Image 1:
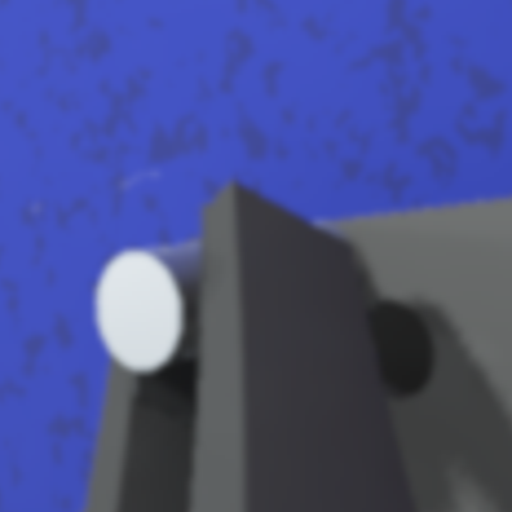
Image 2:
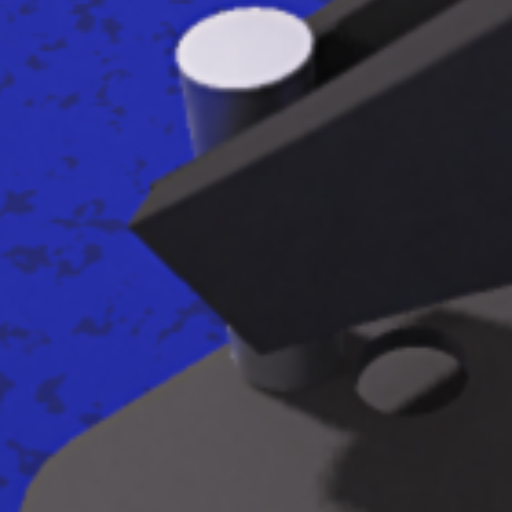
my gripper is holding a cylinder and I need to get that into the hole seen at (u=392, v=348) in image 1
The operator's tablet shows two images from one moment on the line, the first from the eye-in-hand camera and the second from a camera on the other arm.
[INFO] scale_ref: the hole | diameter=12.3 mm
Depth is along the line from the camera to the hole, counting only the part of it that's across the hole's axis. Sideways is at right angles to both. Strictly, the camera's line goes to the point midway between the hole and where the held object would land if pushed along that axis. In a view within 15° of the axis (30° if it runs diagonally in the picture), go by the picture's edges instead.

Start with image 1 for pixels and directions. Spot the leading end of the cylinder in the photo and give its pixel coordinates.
(325, 268)
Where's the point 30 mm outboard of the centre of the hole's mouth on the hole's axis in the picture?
(254, 396)
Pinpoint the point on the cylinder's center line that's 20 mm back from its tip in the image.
(238, 287)
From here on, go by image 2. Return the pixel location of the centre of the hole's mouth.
(411, 369)
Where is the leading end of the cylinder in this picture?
(288, 347)
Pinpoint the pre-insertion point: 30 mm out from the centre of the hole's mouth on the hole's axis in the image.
(388, 149)
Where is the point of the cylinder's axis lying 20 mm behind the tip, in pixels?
(266, 205)
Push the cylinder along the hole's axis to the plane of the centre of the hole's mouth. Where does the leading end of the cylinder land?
(289, 352)
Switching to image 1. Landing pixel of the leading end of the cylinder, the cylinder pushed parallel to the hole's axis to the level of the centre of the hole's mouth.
(328, 268)
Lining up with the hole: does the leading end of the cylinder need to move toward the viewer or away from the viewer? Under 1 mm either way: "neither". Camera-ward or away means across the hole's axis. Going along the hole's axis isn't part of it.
toward
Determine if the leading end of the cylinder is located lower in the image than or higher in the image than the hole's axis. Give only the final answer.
higher
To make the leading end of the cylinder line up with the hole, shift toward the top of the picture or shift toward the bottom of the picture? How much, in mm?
down, 12 mm
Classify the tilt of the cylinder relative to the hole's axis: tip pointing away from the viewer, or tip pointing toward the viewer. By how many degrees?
away, 1.3 degrees
